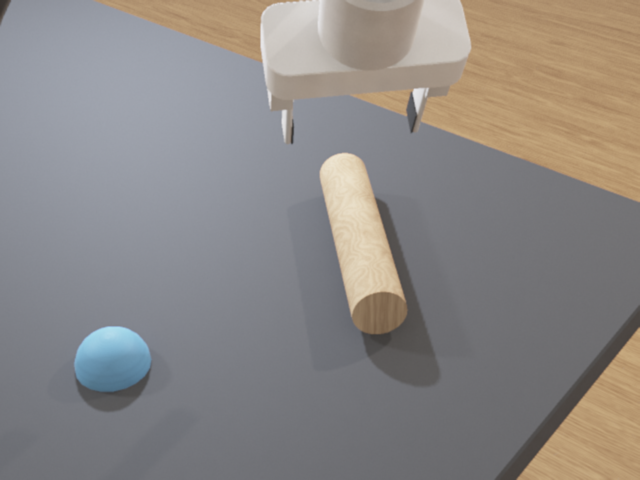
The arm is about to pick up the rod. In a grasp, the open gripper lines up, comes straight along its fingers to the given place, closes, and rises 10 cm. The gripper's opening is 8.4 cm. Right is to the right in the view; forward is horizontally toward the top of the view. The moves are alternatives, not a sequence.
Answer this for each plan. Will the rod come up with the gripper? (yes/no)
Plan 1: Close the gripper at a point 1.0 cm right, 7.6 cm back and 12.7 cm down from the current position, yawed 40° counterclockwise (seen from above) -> no
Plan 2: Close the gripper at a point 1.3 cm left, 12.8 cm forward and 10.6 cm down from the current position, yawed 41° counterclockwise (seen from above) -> no
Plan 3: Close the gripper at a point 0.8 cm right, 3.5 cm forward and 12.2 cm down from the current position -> yes
